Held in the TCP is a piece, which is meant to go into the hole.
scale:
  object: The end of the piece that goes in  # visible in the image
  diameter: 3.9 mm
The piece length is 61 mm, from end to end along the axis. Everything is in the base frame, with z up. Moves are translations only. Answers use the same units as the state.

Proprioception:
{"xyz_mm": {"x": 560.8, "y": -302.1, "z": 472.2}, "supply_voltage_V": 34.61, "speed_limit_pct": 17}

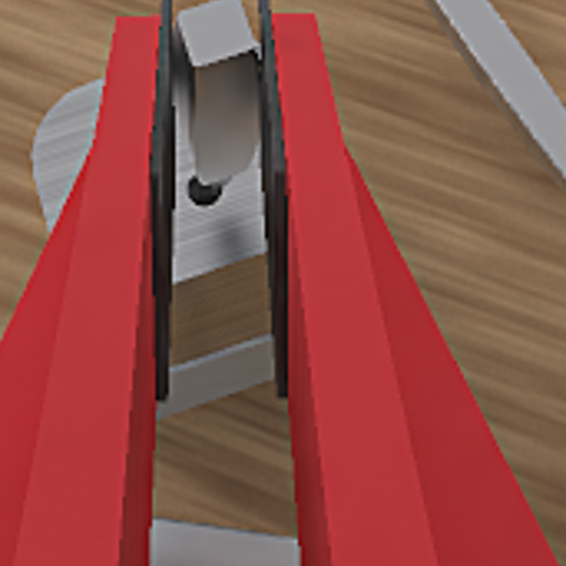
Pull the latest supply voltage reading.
34.61 V
